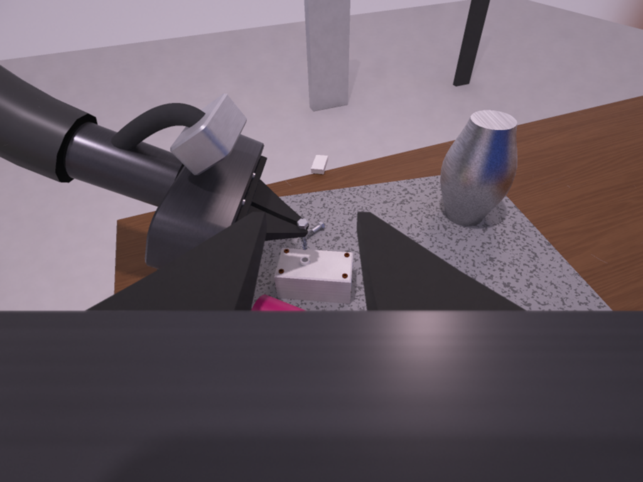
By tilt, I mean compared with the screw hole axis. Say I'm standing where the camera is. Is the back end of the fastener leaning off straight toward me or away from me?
Toward

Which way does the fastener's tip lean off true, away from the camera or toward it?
Away

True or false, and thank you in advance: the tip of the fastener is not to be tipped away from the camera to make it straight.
True
